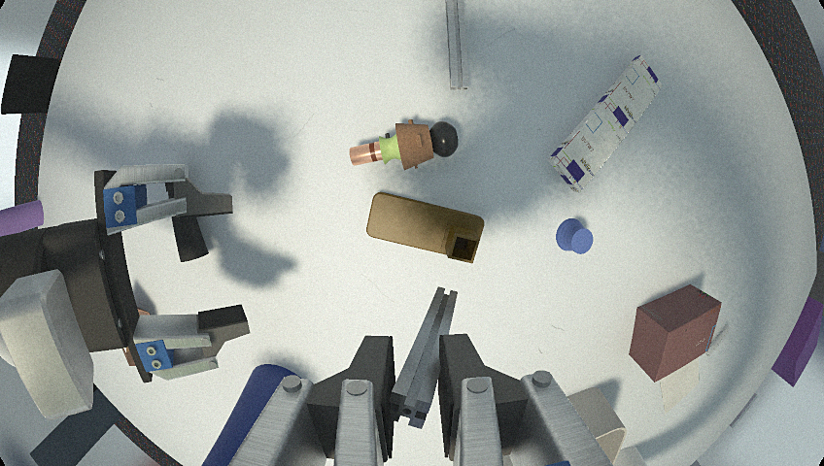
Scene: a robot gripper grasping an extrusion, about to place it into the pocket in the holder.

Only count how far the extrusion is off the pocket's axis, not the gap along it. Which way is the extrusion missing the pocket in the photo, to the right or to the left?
It's missing it to the left.
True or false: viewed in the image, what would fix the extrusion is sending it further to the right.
True
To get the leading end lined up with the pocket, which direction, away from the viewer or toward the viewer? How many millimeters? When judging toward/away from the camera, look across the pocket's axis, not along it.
15.6 mm toward
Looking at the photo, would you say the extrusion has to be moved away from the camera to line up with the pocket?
No
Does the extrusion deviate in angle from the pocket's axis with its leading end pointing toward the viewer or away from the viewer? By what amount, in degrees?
8° away
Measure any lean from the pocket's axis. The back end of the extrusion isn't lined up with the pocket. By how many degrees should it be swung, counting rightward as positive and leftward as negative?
+9°
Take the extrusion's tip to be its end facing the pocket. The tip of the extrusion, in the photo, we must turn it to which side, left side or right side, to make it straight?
left
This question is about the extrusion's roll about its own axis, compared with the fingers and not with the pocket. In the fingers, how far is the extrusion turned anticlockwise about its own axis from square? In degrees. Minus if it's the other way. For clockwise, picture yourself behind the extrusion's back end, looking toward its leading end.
-14
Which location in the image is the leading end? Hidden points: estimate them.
(445, 298)
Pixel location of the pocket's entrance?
(464, 248)
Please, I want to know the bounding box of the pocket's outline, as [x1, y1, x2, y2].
[451, 236, 476, 260]
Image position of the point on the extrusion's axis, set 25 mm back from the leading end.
(438, 319)
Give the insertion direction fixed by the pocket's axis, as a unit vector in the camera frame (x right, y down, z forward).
[0.03, -0.23, 0.97]
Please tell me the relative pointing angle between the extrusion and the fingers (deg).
13
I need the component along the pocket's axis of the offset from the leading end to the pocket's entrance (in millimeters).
18.4
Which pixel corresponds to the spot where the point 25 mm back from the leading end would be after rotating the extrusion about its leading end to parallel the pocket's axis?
(449, 324)
